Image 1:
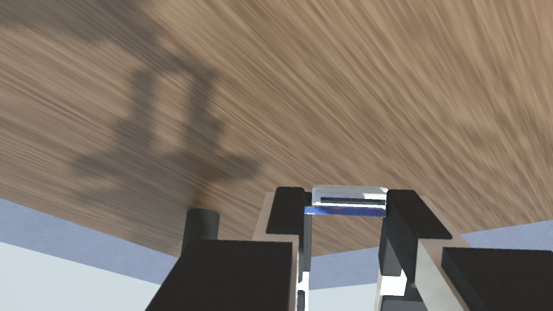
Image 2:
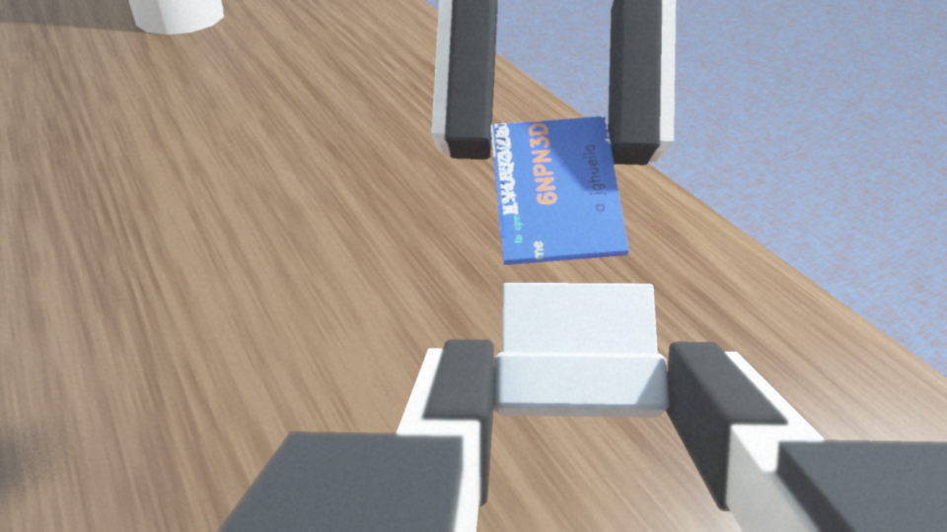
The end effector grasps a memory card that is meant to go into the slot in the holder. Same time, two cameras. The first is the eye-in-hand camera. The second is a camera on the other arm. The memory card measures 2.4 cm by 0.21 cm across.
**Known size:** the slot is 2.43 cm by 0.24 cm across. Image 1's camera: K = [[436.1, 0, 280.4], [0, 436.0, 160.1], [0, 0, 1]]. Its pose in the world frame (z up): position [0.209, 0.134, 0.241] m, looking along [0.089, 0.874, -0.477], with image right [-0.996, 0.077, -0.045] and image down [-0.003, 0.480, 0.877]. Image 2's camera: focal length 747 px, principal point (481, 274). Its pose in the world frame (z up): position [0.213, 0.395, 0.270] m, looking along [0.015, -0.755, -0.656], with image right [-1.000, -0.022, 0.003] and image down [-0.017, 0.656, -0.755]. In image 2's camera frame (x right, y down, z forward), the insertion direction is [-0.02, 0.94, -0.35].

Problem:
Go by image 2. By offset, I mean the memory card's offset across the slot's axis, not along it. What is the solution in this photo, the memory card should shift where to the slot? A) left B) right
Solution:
B
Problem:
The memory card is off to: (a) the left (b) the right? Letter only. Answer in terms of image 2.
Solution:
a
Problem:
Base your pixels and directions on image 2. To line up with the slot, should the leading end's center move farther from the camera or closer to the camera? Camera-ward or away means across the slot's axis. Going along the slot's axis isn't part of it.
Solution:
farther
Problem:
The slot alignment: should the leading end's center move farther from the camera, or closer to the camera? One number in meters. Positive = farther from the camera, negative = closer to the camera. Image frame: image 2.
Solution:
0.0026
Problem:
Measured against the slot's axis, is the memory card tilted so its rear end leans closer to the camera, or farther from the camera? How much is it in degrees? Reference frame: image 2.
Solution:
farther, 4°
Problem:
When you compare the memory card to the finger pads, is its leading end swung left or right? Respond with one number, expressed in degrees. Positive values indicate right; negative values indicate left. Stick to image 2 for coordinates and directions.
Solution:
7
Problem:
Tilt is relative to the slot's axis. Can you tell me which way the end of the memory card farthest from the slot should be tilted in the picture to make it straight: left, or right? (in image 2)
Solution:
Right
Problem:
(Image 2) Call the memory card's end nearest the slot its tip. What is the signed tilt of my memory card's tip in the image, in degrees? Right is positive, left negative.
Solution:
6°
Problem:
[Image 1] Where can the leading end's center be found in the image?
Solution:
(347, 208)
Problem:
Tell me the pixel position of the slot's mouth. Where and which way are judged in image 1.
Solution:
(352, 201)
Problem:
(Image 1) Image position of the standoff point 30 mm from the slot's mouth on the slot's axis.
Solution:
(360, 210)
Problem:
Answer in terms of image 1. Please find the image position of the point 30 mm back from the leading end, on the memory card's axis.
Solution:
(344, 211)
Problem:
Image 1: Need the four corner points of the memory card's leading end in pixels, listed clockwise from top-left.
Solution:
(315, 204), (381, 207), (381, 213), (315, 210)
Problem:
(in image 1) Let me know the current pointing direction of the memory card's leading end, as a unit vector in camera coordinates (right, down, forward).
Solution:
[0.18, 0.08, 0.98]
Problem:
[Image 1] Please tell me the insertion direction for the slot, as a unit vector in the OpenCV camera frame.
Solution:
[0.09, 0.00, 1.00]
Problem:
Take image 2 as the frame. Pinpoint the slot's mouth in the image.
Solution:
(576, 288)
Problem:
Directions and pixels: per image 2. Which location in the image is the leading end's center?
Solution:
(566, 258)
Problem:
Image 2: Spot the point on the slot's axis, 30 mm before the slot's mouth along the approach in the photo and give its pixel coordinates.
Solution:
(573, 151)
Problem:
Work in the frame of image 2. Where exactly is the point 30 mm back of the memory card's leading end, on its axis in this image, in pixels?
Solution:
(548, 130)
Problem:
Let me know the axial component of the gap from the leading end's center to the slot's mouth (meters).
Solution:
0.0053 m
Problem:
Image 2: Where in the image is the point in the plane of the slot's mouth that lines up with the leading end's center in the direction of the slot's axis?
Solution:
(566, 284)
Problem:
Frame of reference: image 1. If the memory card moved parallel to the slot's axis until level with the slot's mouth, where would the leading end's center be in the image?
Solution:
(347, 207)
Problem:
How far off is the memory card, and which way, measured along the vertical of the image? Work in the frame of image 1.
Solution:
2.4 mm toward the bottom
